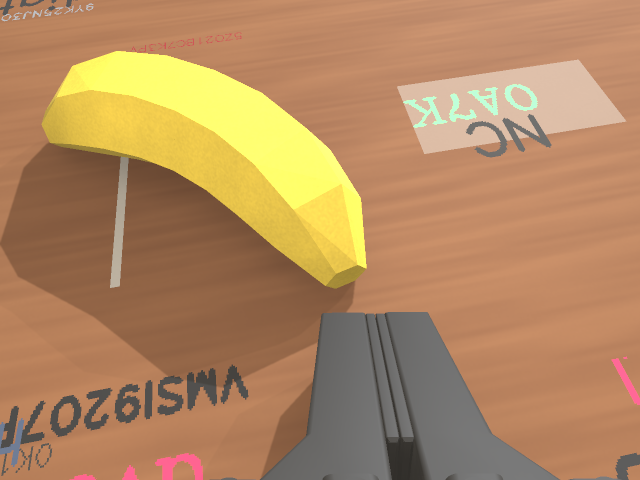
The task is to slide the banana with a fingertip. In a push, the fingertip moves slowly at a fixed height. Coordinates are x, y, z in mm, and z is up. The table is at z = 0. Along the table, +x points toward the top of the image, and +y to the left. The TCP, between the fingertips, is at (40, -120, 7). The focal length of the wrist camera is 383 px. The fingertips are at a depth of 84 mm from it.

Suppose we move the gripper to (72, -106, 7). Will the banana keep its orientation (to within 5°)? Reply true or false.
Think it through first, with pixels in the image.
The push goes from (373, 338) to (312, 215).
In the image, it goes mostly up.
The center of mass is at (203, 142). Projected to the push's height, it's at (209, 155).
The push's line passes right of the center of mass.
Pushing up, right of the center of mass, turns it counterclockwise.
Answer: false
